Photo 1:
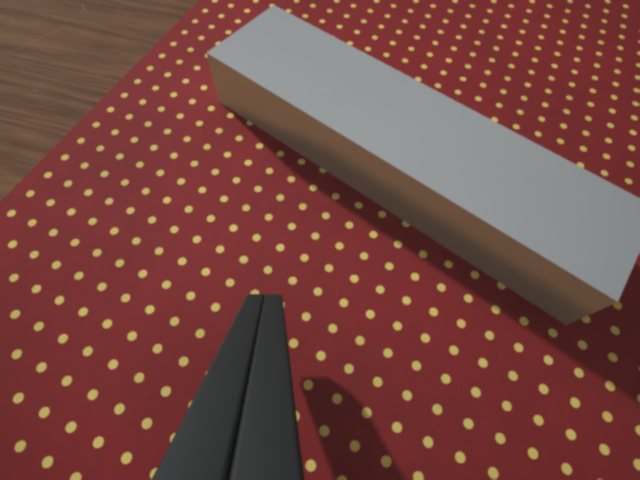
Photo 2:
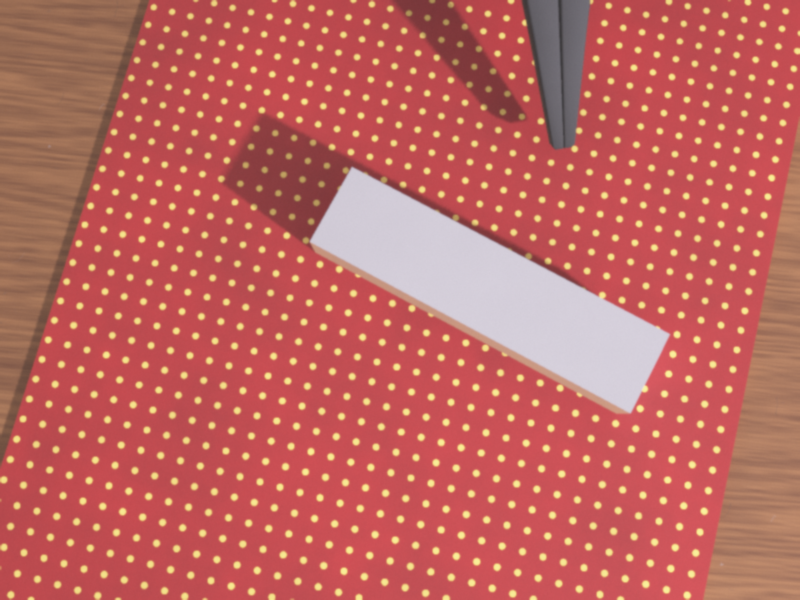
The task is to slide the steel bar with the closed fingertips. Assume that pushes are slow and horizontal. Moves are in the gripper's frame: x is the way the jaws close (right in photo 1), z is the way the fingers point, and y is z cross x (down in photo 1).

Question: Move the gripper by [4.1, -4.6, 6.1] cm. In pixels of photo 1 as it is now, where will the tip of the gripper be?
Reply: [381, 116]

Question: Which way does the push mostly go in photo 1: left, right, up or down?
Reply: up

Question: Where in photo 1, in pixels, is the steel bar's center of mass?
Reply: [402, 146]

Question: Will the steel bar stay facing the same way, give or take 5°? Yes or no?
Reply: No

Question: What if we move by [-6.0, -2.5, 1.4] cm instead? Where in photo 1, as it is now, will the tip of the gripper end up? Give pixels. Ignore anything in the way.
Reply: [65, 205]
